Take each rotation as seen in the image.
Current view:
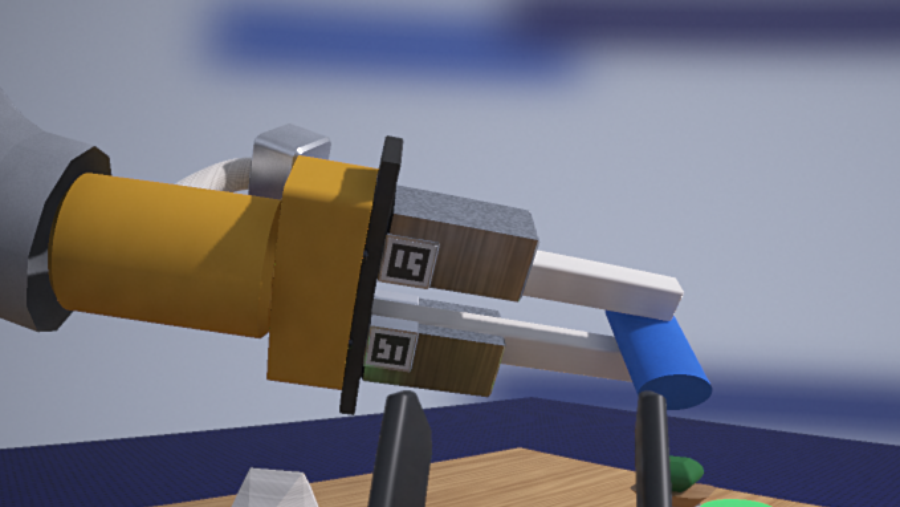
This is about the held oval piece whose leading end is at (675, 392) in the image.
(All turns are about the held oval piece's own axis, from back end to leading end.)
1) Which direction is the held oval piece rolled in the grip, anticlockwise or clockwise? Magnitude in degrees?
7 deg anticlockwise
